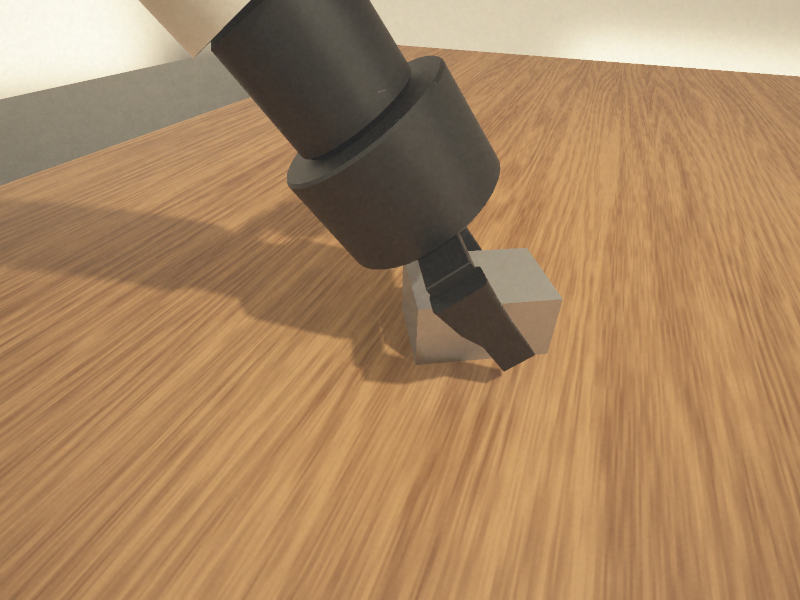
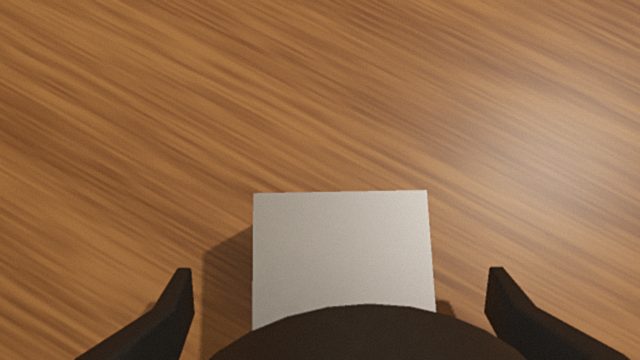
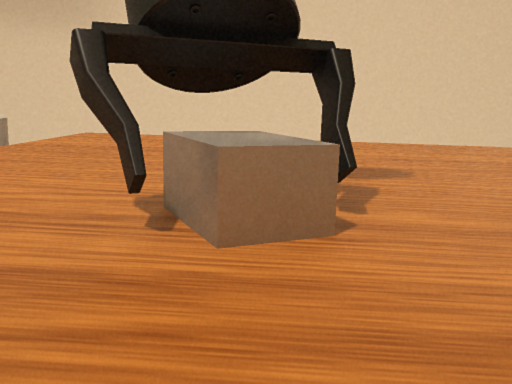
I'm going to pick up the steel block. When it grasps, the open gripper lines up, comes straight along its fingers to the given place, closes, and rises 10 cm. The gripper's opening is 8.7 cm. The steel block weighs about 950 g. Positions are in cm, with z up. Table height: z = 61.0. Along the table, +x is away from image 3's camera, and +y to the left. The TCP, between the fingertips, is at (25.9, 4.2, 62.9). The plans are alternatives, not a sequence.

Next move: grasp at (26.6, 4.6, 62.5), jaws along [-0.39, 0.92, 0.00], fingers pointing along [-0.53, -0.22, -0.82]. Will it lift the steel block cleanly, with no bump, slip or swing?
Yes.

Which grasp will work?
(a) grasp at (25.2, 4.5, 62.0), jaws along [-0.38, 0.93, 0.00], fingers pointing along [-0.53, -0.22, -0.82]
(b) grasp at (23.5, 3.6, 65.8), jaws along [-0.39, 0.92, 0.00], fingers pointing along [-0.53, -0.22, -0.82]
(a)

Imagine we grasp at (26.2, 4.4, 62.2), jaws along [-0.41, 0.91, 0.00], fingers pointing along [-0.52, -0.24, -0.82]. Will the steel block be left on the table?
No.

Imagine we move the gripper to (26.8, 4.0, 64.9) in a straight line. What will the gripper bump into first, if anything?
Nothing

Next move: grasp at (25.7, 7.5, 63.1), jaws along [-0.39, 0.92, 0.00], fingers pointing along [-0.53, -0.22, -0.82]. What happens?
A finger hits the steel block on the way in.

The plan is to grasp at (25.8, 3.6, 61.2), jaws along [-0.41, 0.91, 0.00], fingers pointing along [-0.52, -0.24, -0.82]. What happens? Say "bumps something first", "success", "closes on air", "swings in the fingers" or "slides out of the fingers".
bumps something first

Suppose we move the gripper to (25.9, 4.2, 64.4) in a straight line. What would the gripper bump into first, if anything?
Nothing

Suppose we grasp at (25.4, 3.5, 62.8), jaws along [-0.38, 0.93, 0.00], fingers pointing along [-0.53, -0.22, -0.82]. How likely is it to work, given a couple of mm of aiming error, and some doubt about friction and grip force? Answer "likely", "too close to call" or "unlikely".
likely

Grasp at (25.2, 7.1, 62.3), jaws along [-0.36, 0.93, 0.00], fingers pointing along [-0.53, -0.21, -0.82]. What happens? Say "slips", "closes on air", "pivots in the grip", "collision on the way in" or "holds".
collision on the way in

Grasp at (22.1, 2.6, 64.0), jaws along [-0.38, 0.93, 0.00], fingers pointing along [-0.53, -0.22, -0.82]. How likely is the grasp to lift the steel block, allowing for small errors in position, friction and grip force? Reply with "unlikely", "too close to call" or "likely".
unlikely

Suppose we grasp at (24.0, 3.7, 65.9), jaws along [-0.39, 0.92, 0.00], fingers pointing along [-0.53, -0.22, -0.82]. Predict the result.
The fingers miss it, and close on air.

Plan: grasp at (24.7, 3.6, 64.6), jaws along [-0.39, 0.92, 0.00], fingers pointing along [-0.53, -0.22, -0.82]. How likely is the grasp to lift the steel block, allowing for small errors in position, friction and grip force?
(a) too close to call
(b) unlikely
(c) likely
a

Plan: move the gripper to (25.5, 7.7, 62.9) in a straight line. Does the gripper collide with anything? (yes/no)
yes
